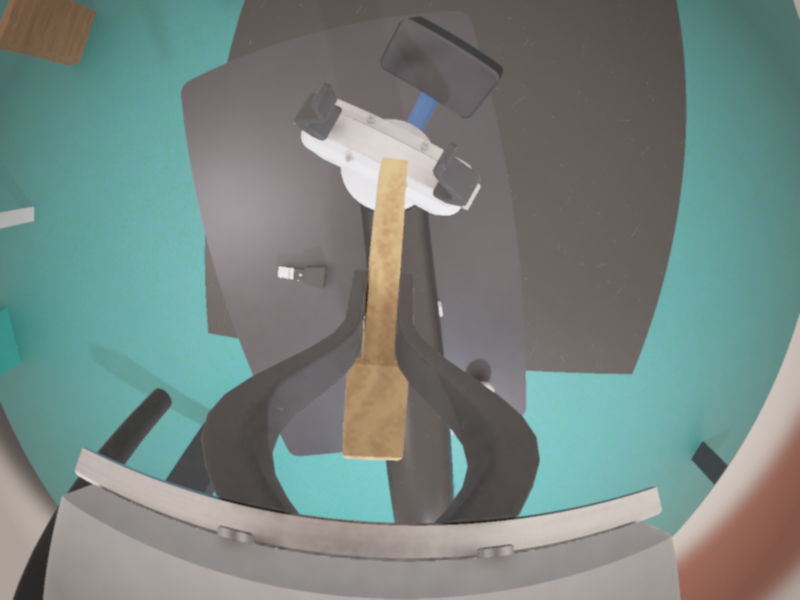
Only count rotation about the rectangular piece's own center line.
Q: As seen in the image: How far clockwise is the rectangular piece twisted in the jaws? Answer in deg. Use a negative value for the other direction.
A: +5.4
